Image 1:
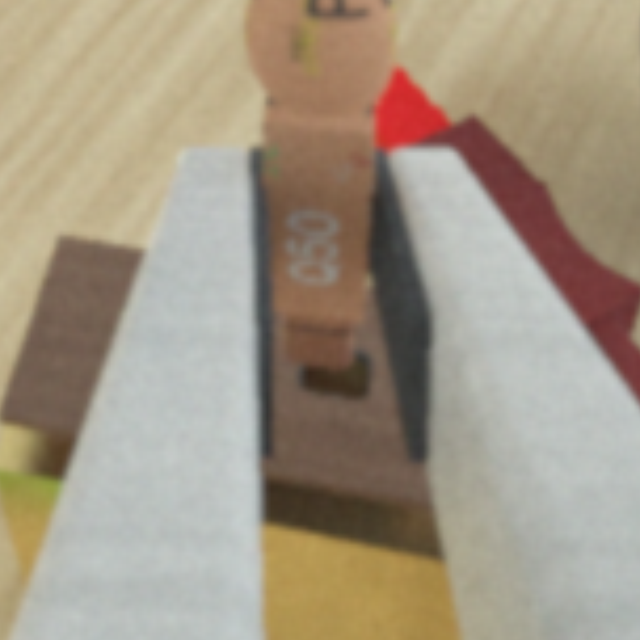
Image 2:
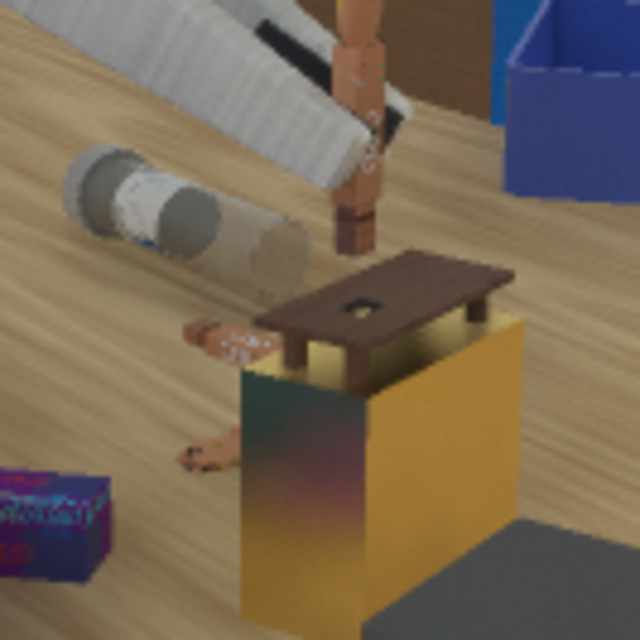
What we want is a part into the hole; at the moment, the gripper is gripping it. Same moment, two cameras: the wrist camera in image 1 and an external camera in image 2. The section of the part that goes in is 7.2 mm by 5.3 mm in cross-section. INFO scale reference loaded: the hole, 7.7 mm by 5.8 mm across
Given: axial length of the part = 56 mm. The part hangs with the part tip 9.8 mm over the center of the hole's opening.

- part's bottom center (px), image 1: [318, 344]
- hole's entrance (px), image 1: [335, 370]
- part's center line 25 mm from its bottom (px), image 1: [319, 203]
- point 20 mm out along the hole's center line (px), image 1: [342, 269]
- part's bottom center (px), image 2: [354, 251]
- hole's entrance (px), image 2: [361, 306]
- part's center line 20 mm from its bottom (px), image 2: [356, 147]
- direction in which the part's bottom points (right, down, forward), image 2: [-0.05, 0.97, 0.25]
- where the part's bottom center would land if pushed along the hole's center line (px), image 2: [353, 301]
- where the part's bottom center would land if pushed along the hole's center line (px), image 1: [316, 391]
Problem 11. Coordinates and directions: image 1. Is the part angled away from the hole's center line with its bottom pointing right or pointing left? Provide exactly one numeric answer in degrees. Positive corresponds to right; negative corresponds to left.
+1
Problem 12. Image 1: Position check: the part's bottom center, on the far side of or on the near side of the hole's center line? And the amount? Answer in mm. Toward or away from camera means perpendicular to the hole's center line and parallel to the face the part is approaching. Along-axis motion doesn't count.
2.8 mm to the near side
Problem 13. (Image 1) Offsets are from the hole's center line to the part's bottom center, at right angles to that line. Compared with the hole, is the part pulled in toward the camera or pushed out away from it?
Pulled in
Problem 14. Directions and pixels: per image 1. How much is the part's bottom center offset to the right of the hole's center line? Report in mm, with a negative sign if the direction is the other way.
-2.0
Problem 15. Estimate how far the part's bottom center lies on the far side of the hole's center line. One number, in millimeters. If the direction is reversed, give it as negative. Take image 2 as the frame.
+3.1
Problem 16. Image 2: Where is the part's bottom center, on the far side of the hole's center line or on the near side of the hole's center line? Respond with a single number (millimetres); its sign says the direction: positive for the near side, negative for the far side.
-3.1
